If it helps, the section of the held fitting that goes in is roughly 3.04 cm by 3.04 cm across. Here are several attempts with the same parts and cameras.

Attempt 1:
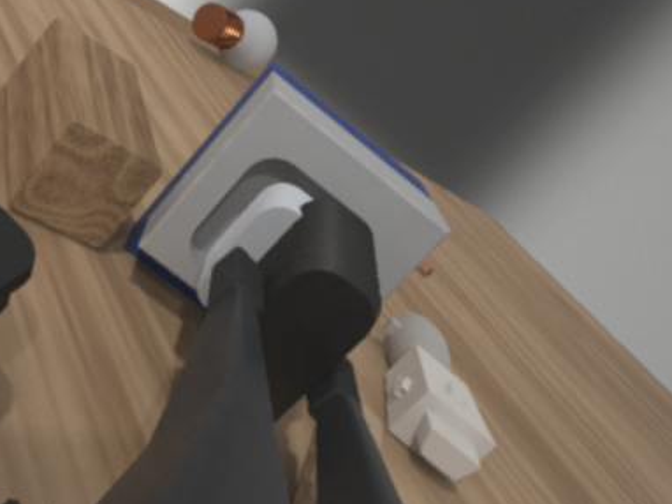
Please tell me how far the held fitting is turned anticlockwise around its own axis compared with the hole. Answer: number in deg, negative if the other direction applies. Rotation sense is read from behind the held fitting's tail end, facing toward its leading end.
1
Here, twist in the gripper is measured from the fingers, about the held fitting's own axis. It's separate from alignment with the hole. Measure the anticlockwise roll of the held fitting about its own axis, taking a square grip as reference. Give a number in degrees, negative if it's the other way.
10
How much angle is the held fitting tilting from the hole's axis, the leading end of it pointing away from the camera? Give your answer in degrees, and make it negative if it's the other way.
-4
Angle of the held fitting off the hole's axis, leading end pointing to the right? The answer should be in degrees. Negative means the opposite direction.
5
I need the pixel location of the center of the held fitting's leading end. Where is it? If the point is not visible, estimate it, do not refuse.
[289, 257]
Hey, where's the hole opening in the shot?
[278, 243]

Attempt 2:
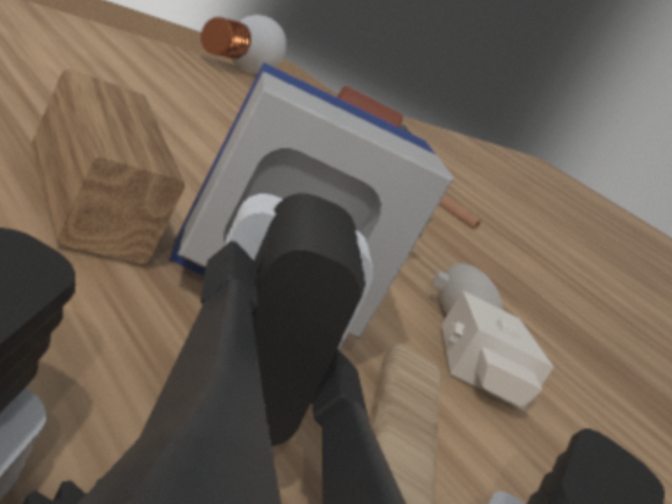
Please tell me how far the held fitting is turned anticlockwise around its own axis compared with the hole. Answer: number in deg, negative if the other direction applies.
4
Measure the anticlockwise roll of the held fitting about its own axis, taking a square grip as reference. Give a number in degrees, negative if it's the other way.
26
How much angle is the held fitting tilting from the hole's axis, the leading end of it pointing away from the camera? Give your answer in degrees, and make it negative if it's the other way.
2
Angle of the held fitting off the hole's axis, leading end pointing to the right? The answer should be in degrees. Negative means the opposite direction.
3
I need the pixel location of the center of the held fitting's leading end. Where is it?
[286, 267]
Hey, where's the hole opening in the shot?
[301, 223]

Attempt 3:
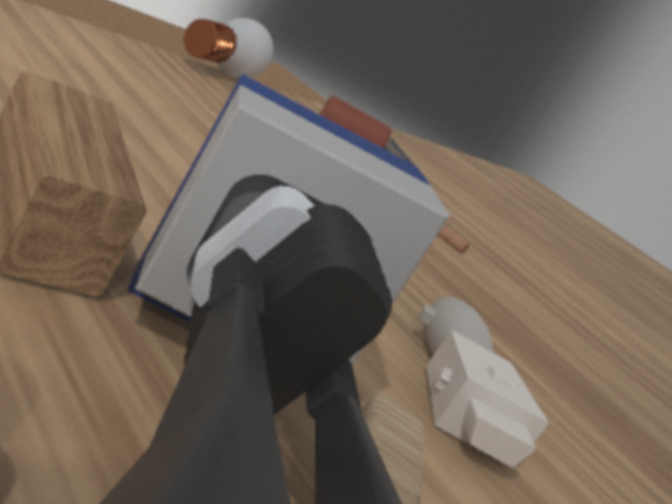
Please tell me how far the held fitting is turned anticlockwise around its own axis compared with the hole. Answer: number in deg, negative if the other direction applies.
-20
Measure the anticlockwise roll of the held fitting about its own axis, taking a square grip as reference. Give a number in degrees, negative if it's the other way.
0
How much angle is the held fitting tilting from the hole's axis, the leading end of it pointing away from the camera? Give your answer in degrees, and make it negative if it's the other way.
-1
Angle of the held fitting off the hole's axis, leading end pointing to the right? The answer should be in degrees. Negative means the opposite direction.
0
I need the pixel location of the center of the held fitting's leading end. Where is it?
[279, 262]
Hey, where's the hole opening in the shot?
[275, 259]

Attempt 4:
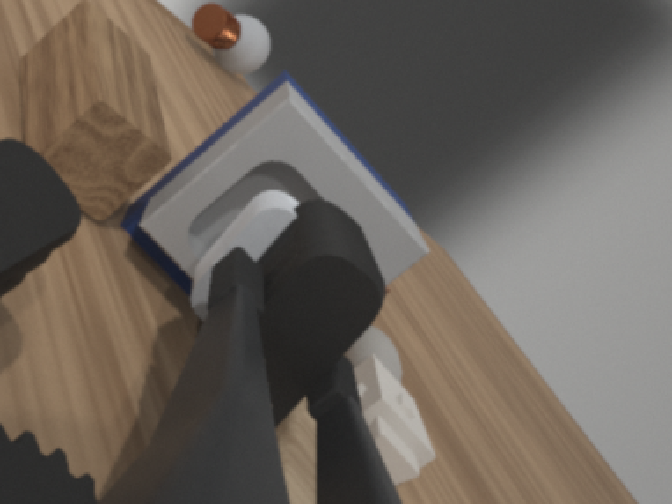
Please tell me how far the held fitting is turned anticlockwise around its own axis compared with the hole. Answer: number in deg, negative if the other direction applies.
9
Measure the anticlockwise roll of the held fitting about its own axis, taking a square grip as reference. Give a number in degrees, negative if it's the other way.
9
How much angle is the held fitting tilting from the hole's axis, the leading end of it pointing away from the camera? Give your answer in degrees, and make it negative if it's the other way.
2
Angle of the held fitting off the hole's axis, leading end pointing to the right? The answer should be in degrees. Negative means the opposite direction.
-1
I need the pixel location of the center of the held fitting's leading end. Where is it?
[277, 268]
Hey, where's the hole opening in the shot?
[270, 240]

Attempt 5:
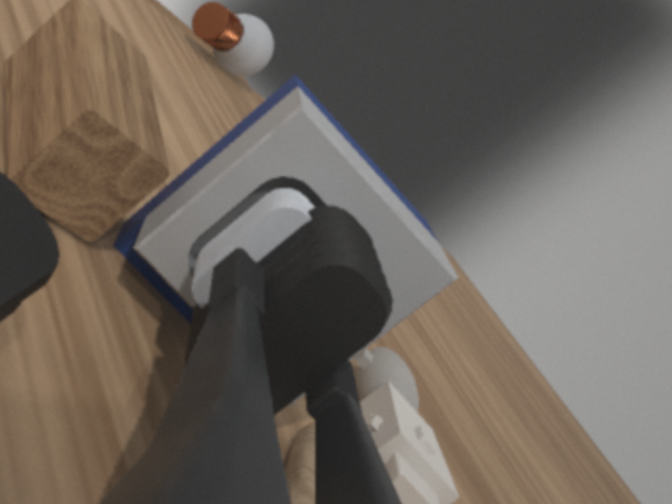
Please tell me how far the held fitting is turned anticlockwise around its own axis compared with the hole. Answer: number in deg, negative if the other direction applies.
0
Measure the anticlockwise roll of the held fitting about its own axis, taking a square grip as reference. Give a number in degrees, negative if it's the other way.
0
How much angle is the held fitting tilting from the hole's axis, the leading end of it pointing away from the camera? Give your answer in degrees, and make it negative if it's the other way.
0
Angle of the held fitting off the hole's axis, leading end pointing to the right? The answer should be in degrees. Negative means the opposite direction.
0
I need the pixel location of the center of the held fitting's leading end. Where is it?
[280, 265]
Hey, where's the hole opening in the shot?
[280, 264]

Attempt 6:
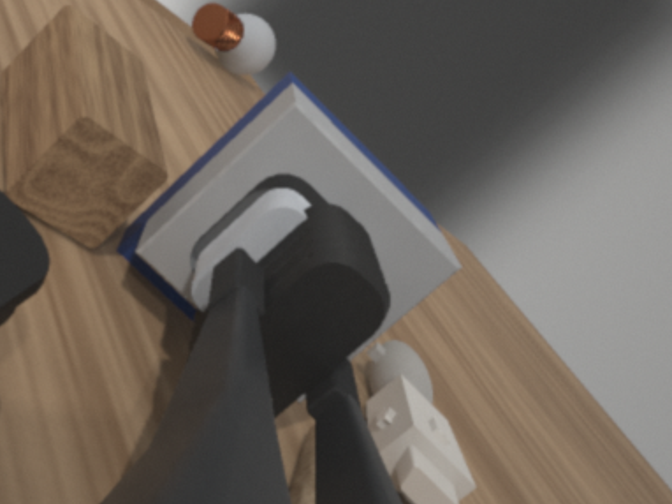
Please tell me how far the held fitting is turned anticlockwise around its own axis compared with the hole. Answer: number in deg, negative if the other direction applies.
0
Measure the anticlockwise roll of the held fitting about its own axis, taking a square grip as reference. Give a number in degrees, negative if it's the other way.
3
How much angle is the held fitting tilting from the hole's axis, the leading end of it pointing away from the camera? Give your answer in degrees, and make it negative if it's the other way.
0
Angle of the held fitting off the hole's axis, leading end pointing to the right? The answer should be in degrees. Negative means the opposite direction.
0
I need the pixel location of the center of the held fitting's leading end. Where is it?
[280, 265]
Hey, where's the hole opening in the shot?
[282, 262]

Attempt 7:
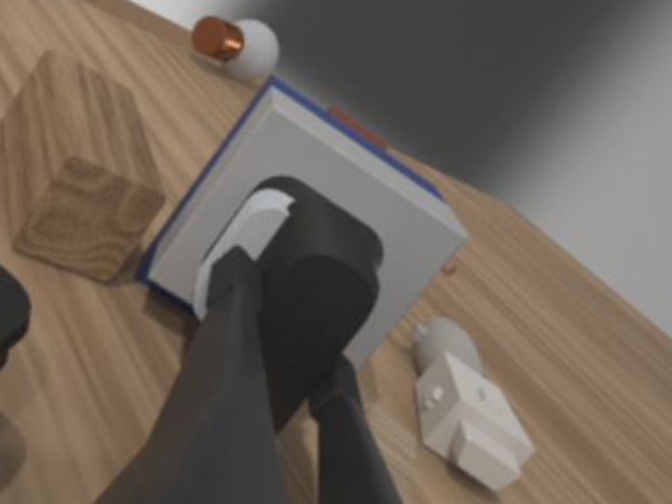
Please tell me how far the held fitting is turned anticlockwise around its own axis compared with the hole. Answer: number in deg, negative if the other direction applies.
1
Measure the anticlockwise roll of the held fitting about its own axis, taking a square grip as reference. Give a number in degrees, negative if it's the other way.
15
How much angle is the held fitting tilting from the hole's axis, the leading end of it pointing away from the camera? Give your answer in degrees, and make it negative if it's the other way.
0
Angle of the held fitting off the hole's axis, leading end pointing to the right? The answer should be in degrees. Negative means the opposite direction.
0
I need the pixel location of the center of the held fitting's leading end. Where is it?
[280, 265]
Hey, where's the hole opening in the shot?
[291, 262]

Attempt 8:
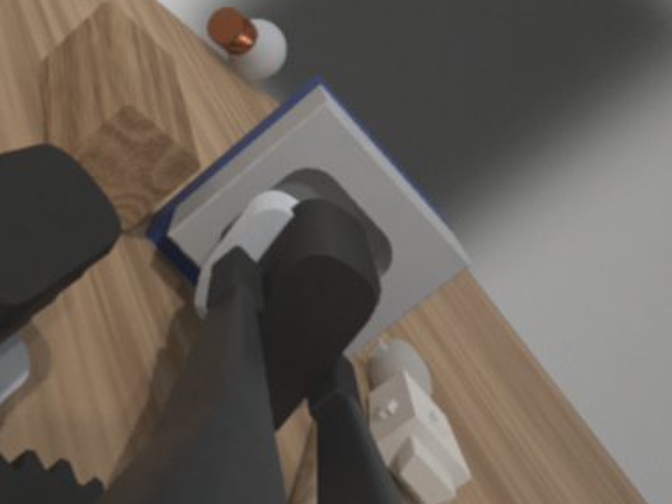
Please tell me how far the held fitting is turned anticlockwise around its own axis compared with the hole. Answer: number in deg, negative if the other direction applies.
13
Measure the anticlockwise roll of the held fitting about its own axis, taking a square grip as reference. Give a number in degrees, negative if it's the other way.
13
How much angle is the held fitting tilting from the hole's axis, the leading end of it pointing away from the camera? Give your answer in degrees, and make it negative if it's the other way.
1
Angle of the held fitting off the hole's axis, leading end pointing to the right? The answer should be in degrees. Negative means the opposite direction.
1
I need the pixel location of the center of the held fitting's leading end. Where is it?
[283, 267]
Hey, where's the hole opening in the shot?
[304, 251]
